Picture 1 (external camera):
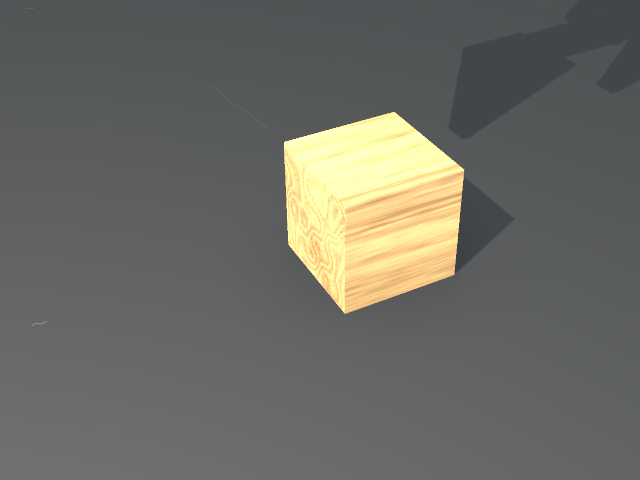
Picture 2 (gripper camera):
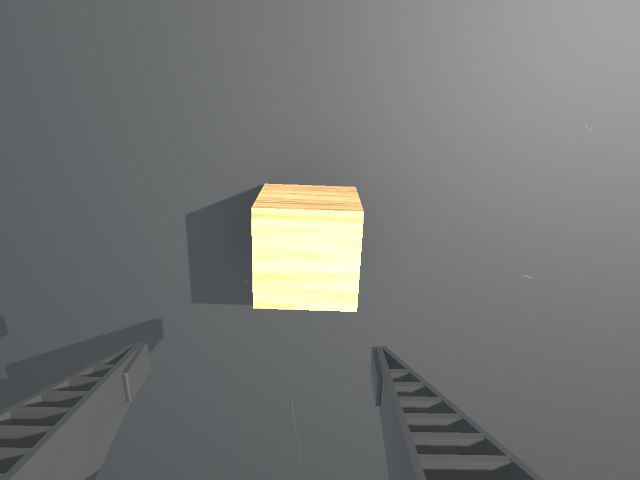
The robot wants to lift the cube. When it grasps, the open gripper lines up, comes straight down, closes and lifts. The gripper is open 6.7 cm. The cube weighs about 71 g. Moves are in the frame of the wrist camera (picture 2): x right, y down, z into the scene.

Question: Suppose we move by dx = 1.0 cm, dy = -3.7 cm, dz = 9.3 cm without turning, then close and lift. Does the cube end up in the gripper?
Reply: Yes.

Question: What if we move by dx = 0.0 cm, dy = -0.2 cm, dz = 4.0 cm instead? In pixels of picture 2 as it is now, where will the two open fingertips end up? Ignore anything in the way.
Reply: [188, 324] and [359, 327]

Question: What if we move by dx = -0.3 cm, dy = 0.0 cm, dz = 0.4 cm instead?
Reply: [145, 352] and [359, 356]

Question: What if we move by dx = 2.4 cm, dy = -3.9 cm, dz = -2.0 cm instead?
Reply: [213, 223] and [473, 228]
